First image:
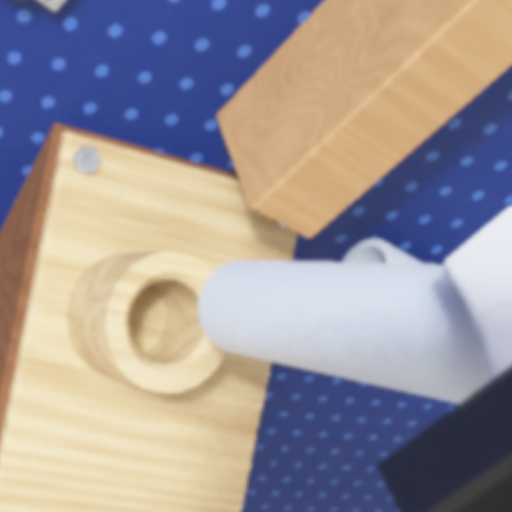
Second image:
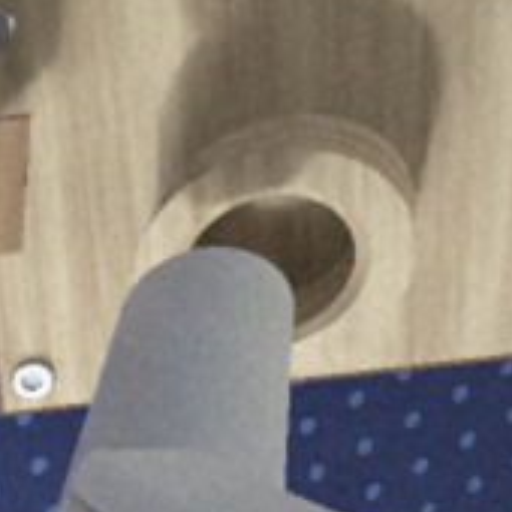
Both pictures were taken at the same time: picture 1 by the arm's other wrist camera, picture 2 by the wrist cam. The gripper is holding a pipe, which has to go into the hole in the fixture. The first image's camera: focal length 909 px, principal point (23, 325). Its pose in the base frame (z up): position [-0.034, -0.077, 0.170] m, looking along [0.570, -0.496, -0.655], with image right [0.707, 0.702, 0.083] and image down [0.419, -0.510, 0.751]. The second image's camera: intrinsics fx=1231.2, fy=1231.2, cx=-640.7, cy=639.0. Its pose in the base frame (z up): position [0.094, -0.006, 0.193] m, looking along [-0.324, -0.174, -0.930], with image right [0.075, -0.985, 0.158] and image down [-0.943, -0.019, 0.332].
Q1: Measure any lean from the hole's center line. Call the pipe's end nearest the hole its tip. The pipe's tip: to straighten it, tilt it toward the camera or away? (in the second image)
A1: Away, by 3°.

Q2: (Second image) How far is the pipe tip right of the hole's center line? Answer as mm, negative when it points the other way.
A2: -5

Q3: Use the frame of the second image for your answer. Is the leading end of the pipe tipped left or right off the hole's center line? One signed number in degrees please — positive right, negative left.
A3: -2

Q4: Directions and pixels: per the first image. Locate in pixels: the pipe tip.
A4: (240, 306)

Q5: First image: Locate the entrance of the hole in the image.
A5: (171, 322)

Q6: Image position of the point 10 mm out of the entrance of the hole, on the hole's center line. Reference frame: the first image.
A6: (194, 325)

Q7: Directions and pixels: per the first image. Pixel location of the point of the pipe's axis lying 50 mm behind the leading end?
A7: (424, 329)

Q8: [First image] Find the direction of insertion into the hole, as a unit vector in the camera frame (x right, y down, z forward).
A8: [-0.32, -0.07, 0.94]

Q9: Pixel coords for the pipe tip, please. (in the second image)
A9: (202, 319)

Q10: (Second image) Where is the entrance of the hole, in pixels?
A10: (265, 270)

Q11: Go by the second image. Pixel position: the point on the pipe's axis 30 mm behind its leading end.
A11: (183, 424)

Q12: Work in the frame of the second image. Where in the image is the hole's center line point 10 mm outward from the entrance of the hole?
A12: (260, 292)

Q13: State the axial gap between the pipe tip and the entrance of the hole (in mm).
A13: 23 mm

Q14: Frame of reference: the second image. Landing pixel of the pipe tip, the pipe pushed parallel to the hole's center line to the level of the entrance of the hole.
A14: (220, 266)

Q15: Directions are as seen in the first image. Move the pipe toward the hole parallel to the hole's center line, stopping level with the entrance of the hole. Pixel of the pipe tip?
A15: (181, 301)
